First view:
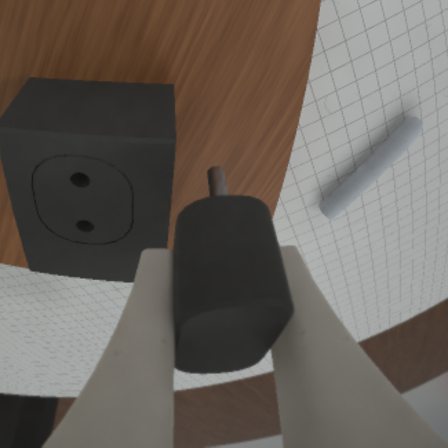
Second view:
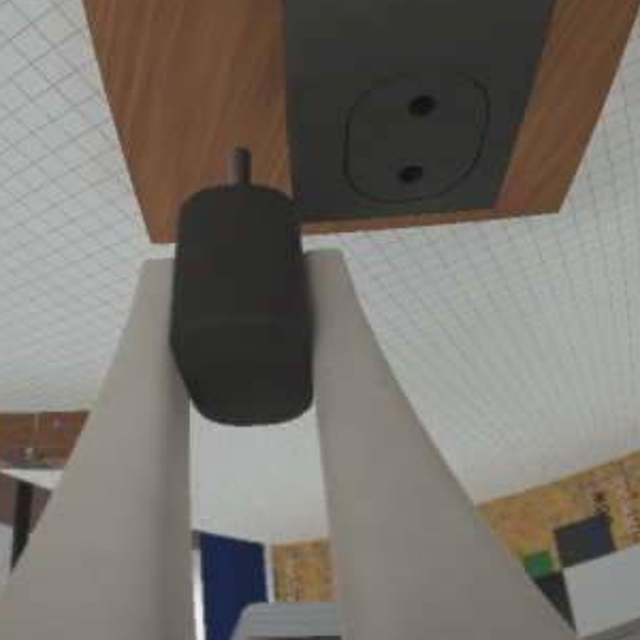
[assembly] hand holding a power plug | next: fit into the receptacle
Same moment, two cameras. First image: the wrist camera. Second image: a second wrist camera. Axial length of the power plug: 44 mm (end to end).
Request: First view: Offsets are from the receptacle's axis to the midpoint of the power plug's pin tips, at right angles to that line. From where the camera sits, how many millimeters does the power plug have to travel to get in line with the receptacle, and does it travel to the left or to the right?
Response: 35.2 mm, to the left

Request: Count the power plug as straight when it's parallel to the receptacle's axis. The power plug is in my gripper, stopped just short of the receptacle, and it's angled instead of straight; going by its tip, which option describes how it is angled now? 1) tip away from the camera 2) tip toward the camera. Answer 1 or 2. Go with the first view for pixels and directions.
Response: 2

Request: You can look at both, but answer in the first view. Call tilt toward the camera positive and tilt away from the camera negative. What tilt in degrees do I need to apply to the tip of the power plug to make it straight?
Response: -3°

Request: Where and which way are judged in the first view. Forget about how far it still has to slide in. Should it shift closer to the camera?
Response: No

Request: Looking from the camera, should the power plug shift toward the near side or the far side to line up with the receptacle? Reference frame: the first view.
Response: Far side
